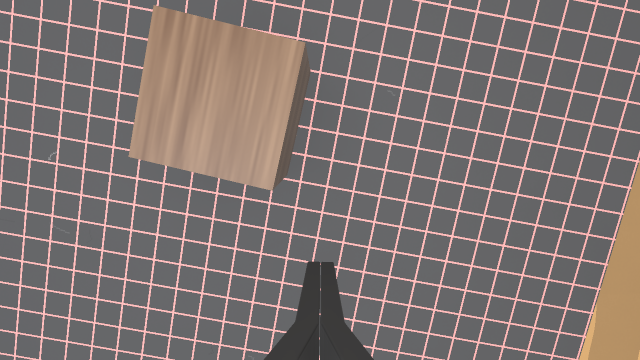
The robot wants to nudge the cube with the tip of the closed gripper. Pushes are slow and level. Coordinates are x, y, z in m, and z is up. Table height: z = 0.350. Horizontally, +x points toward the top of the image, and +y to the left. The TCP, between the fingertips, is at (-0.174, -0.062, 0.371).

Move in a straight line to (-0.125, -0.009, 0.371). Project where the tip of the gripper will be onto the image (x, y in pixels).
(157, 143)

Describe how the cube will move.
It slides, and turns clockwise by about 20° (seen from above).

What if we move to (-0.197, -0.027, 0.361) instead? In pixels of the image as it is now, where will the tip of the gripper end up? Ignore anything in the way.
(228, 333)
